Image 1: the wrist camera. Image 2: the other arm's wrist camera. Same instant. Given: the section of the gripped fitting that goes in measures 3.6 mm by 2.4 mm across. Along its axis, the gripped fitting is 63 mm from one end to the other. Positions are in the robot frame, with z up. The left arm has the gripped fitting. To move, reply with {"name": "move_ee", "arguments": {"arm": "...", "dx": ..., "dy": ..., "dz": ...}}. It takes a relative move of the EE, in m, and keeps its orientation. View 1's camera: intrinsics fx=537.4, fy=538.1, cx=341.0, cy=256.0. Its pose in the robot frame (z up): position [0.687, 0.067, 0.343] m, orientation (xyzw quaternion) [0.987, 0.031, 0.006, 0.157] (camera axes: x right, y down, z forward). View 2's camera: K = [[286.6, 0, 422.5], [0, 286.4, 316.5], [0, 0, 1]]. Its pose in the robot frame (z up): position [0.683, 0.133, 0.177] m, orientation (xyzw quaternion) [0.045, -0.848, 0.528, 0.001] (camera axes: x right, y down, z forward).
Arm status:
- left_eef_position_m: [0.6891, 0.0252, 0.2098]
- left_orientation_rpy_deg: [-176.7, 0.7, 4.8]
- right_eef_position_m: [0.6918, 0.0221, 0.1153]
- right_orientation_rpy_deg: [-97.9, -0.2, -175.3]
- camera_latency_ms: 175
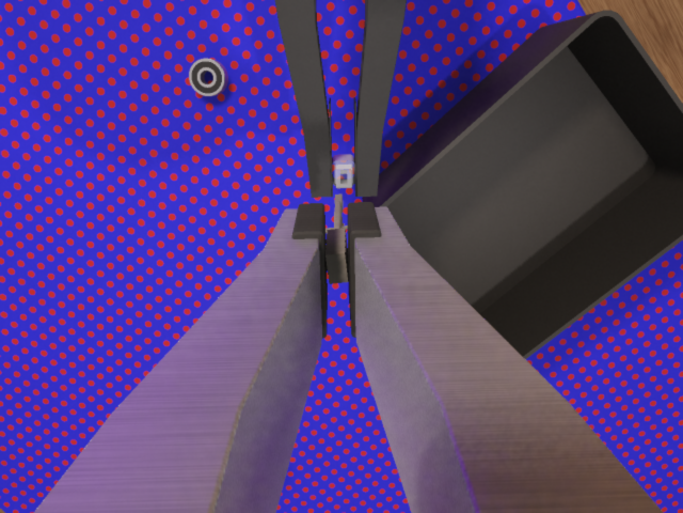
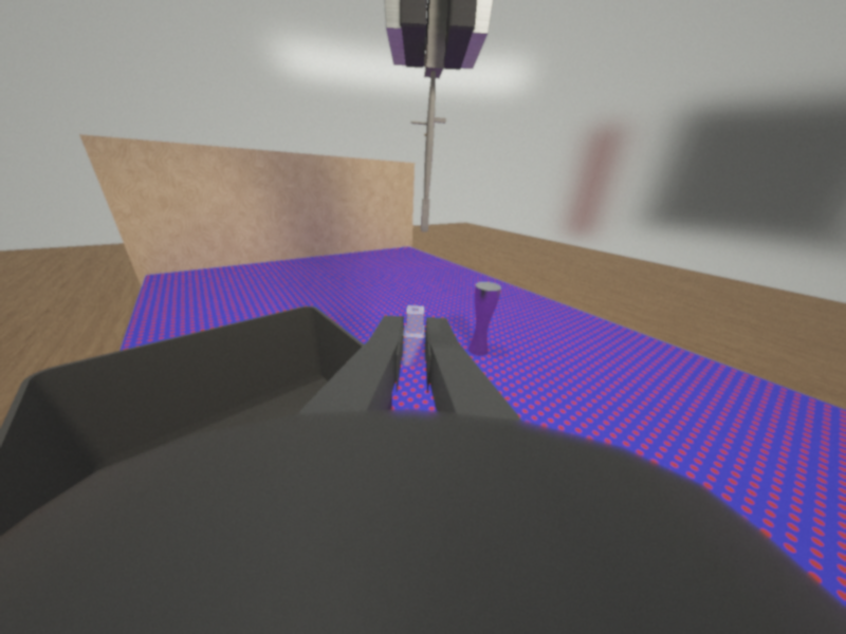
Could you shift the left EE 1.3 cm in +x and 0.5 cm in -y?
{"name": "move_ee", "arguments": {"arm": "left", "dx": 0.0130, "dy": -0.0050, "dz": 0.0000}}
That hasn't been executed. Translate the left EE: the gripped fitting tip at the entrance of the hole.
{"name": "move_ee", "arguments": {"arm": "left", "dx": 0.0018, "dy": 0.0017, "dz": -0.0299}}
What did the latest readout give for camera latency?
175 ms
